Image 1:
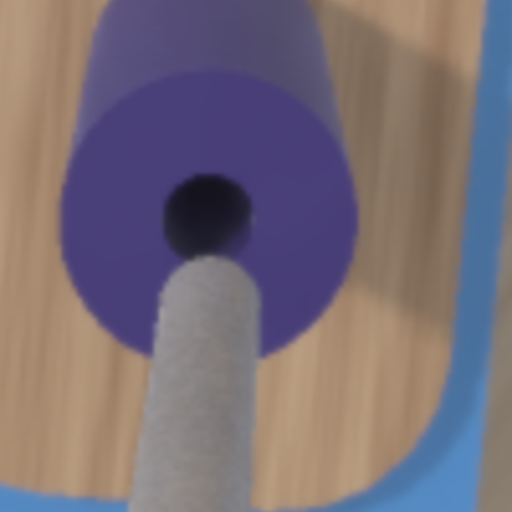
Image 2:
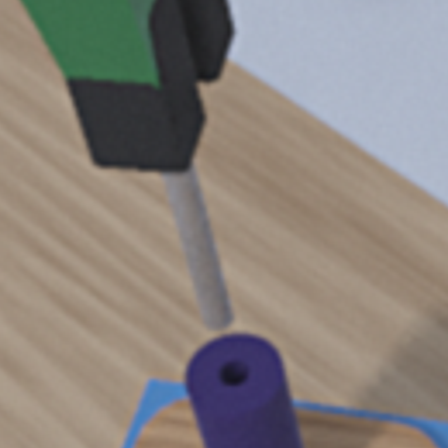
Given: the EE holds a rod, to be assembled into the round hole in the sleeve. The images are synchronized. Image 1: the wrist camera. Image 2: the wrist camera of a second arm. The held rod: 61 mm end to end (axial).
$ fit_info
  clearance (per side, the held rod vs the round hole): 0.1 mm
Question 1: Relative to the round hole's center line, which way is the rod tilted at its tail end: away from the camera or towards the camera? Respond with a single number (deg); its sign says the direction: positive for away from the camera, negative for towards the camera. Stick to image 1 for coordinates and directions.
+1
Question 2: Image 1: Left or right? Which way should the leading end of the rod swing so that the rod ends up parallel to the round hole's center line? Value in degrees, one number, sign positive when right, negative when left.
-2
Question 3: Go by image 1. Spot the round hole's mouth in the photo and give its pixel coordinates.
(208, 219)
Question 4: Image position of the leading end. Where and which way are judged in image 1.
(210, 306)
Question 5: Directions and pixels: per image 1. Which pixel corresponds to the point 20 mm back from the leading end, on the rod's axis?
(192, 480)
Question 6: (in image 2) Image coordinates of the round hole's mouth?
(234, 373)
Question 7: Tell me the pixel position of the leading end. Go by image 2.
(218, 318)
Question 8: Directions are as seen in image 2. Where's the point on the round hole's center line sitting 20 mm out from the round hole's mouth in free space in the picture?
(212, 296)
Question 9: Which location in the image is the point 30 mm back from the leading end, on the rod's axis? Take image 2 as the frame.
(185, 196)
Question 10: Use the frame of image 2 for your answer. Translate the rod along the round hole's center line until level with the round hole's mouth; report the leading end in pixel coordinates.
(233, 373)
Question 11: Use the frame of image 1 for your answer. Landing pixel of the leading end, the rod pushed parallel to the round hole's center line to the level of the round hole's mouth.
(209, 218)
